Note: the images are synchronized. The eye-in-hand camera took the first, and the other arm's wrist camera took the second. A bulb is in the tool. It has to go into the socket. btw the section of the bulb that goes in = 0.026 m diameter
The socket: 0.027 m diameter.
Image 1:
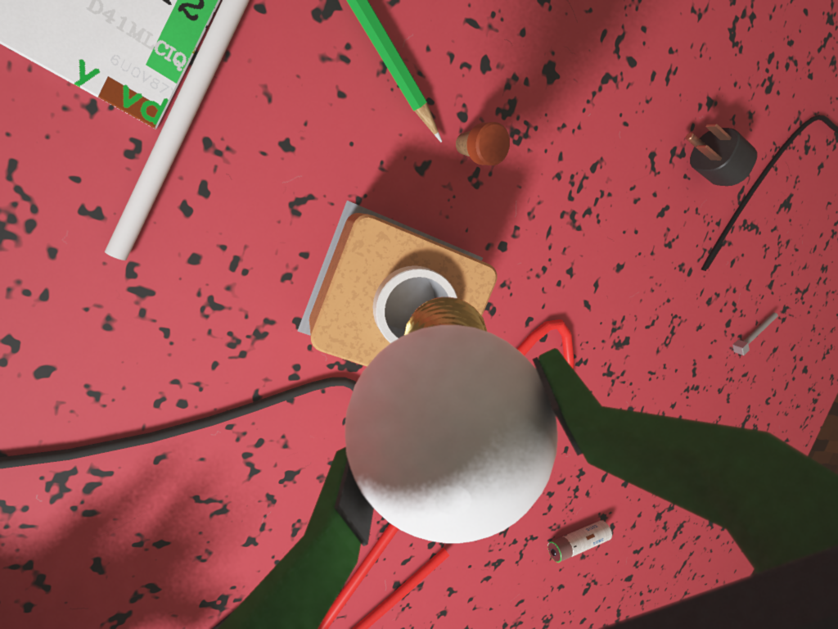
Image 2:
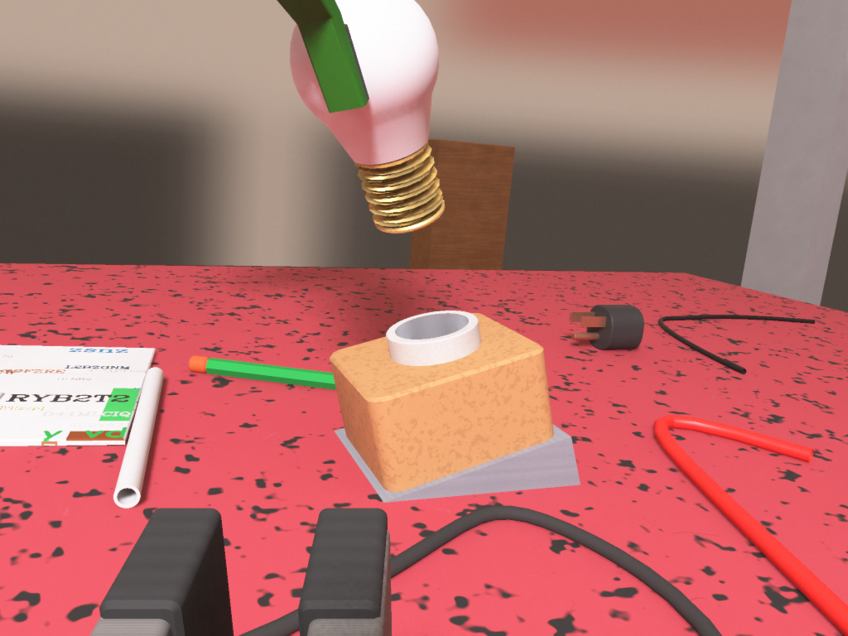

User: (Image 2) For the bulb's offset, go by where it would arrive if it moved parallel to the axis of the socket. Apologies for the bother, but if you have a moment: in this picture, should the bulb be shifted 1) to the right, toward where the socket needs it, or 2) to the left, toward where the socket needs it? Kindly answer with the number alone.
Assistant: 1
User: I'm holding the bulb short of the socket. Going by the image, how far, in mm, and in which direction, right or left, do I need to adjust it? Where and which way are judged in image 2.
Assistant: 1 mm, right
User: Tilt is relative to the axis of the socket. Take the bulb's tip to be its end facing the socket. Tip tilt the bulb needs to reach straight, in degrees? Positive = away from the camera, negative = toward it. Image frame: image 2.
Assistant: -16.0°
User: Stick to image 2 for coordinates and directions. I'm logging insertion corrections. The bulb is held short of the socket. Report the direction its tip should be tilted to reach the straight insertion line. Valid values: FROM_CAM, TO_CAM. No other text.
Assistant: TO_CAM
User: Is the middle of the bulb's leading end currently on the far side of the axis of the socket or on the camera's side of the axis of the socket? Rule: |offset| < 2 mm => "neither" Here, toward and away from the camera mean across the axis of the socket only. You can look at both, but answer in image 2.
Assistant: neither
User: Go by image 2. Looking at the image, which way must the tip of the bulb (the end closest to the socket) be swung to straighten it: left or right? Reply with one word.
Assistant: left
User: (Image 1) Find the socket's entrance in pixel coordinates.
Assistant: [418, 310]
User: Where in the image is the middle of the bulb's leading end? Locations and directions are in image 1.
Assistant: [445, 333]
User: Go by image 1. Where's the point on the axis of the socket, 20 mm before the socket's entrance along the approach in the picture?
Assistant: [430, 322]
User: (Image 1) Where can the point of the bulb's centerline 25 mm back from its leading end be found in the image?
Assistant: [447, 368]
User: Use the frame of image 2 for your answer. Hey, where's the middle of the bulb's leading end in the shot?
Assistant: [410, 215]
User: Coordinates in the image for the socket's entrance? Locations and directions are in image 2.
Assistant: [431, 325]
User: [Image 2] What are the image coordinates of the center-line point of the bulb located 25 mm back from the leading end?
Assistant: [390, 149]
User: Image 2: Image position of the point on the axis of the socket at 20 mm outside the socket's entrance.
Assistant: [422, 272]
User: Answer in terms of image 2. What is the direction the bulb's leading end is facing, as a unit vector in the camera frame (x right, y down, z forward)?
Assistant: [0.24, 0.80, 0.55]
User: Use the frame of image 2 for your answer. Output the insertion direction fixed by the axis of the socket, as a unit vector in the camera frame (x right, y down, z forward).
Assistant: [0.16, 0.94, 0.30]
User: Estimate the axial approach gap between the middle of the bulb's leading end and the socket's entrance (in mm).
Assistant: 40
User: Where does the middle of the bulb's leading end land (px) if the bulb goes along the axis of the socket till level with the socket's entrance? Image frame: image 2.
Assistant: [429, 325]
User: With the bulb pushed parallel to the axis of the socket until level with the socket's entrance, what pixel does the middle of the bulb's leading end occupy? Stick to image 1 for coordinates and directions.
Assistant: [417, 308]
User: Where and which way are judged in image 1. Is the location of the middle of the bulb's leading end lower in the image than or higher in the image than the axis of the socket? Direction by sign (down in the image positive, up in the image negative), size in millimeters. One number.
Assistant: -1
